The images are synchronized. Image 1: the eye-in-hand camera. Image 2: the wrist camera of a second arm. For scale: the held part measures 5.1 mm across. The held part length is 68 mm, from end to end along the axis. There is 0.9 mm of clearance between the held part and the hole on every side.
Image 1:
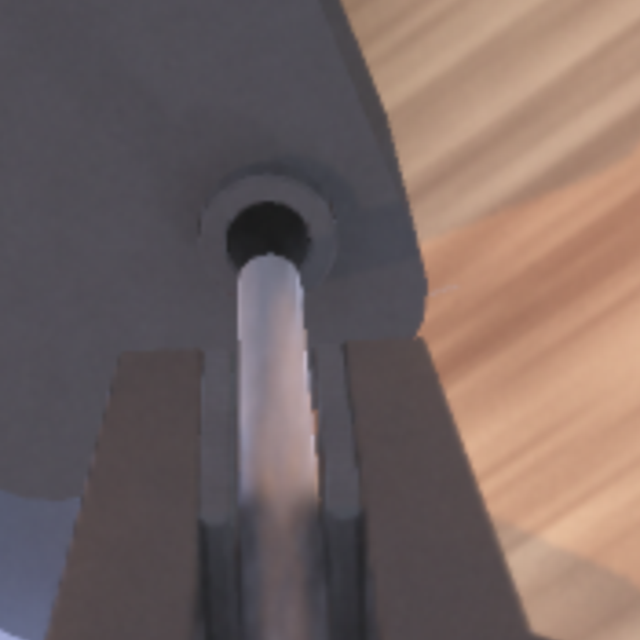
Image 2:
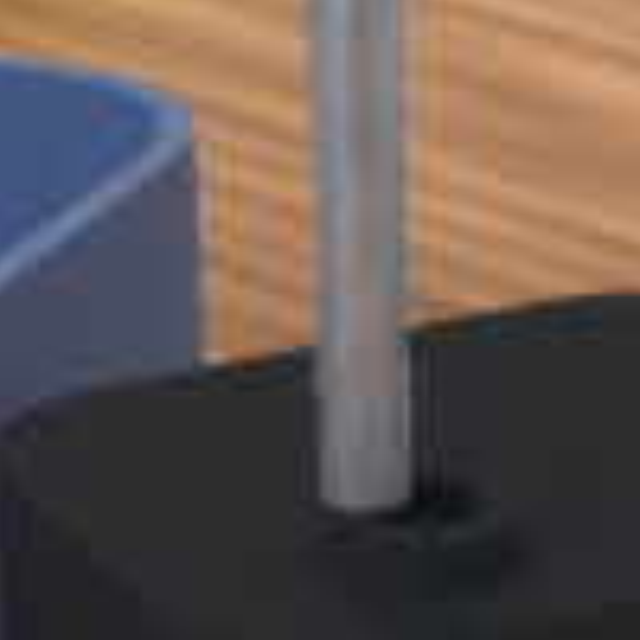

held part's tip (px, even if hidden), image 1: x=269, y=282
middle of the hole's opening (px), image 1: x=268, y=242
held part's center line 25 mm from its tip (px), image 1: x=275, y=404
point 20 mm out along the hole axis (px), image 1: x=273, y=333
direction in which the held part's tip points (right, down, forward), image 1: [-0.03, -0.32, 0.95]
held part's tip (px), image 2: x=365, y=499
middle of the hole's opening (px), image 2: x=423, y=499
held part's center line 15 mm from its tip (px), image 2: x=360, y=248
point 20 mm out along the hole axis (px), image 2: x=419, y=160
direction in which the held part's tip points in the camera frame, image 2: [-0.02, 0.86, 0.50]
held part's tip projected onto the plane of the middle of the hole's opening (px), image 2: x=365, y=502
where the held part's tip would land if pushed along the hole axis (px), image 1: x=269, y=281
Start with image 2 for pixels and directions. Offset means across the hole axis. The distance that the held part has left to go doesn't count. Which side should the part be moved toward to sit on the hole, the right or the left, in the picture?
right
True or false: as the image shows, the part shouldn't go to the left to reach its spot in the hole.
True
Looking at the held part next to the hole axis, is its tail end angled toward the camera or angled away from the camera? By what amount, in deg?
0 deg
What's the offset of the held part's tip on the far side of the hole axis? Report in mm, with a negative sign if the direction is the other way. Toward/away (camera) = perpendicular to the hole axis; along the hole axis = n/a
-0.4
